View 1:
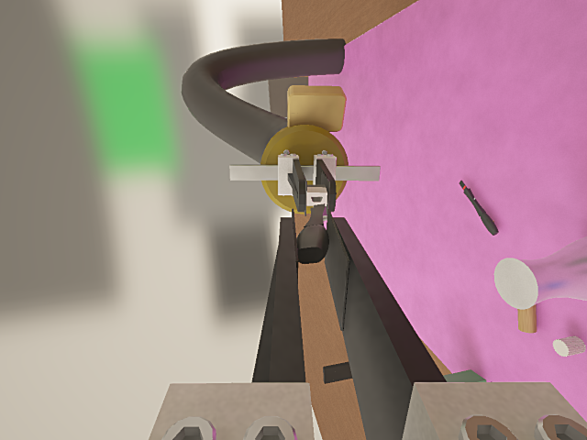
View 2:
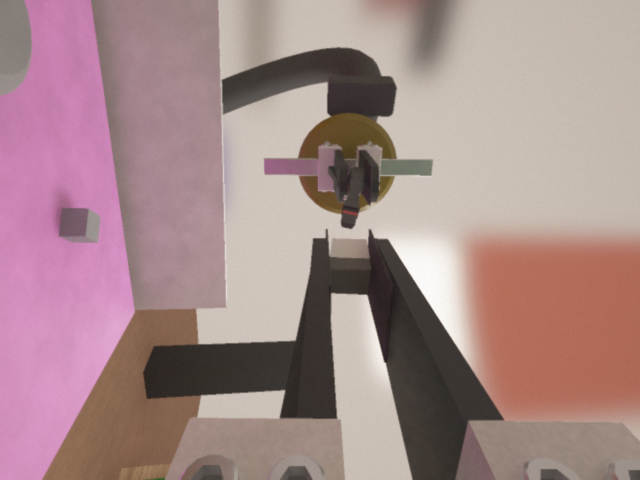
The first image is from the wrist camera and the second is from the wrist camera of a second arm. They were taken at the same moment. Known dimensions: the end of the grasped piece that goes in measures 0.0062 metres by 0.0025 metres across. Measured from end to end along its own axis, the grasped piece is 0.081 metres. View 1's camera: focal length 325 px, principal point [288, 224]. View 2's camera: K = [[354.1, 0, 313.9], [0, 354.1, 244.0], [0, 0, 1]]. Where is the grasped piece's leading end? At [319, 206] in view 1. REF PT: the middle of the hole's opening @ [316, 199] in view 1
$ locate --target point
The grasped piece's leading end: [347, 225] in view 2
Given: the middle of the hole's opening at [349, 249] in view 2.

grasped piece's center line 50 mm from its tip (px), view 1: [315, 229]
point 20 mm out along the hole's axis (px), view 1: [318, 208]
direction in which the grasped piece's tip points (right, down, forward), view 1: [0.13, -0.23, 0.97]
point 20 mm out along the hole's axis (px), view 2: [348, 230]
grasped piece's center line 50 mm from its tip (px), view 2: [355, 187]
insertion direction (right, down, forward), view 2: [-0.09, 0.37, -0.92]
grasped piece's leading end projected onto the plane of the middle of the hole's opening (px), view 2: [347, 245]
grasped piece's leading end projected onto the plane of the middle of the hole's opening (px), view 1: [318, 197]
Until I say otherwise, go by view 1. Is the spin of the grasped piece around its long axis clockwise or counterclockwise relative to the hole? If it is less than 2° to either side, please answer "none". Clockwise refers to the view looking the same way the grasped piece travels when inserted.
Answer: counterclockwise
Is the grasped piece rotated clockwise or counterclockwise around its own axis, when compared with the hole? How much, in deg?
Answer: counterclockwise, 10°
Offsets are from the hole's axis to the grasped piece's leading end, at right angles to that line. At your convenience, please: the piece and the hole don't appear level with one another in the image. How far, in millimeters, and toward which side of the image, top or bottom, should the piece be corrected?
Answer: Toward the bottom, 1 mm
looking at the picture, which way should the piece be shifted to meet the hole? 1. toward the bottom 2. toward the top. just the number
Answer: 1
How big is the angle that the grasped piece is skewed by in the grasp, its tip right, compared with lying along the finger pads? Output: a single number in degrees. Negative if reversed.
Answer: 8
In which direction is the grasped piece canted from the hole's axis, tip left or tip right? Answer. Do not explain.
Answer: right
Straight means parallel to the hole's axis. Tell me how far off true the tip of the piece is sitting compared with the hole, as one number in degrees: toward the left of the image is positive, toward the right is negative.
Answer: -5°
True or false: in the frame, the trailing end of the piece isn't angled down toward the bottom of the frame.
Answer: True
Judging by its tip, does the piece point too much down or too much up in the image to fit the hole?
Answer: down
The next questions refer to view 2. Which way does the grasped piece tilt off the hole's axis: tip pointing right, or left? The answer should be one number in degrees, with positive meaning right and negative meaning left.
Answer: -5
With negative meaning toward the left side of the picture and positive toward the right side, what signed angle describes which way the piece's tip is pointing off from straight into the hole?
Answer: -5°
